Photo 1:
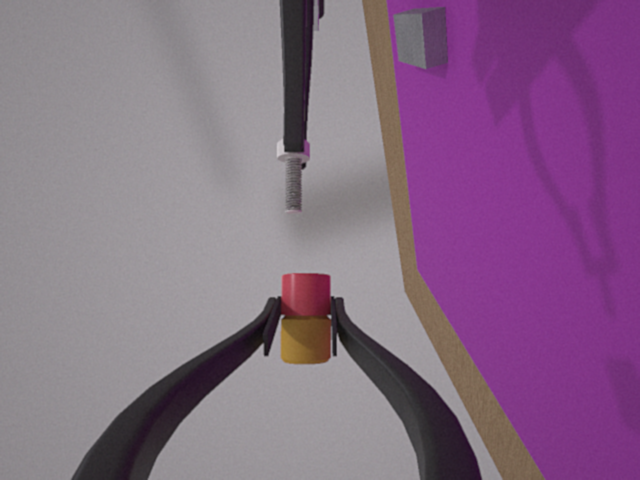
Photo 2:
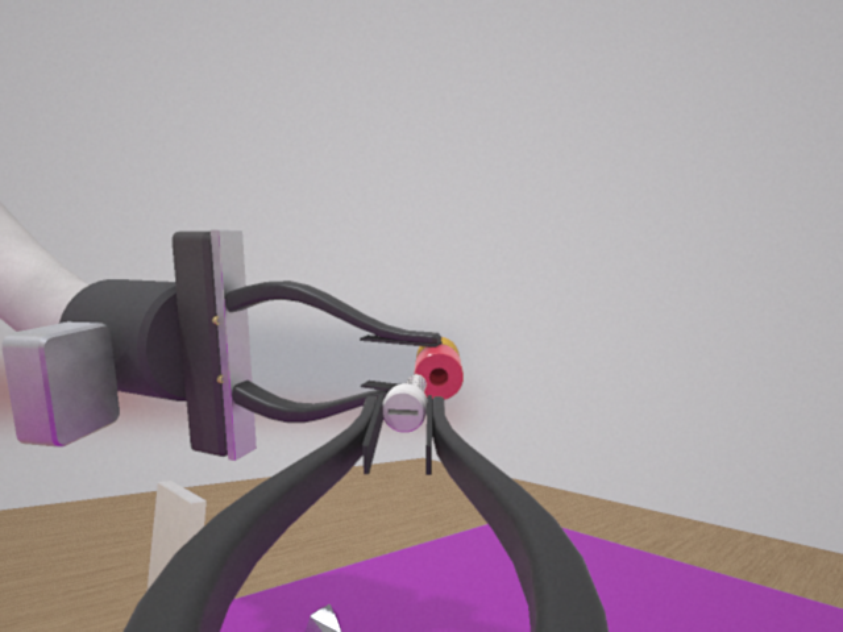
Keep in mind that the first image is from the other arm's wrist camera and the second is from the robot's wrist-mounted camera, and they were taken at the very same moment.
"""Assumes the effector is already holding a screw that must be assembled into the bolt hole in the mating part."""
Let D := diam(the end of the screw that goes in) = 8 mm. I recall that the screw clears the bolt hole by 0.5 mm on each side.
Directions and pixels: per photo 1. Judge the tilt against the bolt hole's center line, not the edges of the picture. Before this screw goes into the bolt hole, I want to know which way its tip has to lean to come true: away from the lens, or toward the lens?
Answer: Toward the lens

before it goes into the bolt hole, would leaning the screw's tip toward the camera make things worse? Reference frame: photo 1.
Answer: no

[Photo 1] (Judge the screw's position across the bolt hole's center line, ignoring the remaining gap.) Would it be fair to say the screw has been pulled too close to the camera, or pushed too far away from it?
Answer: pulled

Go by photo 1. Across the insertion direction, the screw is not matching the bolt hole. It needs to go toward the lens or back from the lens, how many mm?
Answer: Back from the lens, 8.9 mm.

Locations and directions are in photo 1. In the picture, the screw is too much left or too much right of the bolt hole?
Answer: Too much left

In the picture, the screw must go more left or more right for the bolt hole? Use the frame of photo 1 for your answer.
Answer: More right
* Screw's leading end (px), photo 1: (293, 212)
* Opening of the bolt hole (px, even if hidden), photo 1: (306, 275)
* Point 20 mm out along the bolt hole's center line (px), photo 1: (306, 233)
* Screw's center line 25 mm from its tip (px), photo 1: (293, 158)
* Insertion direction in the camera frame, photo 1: [0.00, 0.98, -0.17]
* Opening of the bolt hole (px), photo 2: (438, 377)
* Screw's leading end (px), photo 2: (416, 383)
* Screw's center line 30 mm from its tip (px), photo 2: (404, 409)
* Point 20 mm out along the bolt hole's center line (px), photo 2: (439, 390)
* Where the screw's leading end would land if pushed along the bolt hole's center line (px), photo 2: (418, 365)
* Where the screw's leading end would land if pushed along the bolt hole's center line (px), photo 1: (292, 273)
